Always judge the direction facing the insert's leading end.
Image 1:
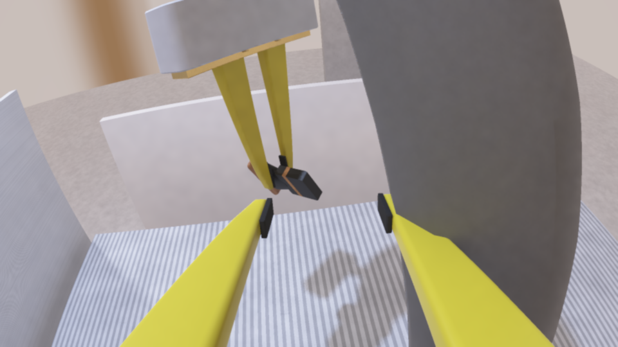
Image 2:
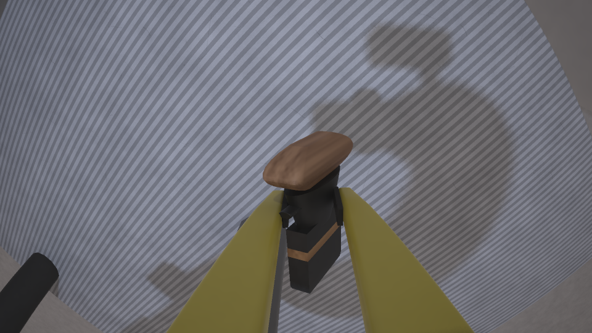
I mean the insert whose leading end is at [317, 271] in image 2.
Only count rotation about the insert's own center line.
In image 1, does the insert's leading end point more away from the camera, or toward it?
Toward
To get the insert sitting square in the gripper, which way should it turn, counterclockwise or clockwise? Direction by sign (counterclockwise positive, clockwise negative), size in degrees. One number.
-28
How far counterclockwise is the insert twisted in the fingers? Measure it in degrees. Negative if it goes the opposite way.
28
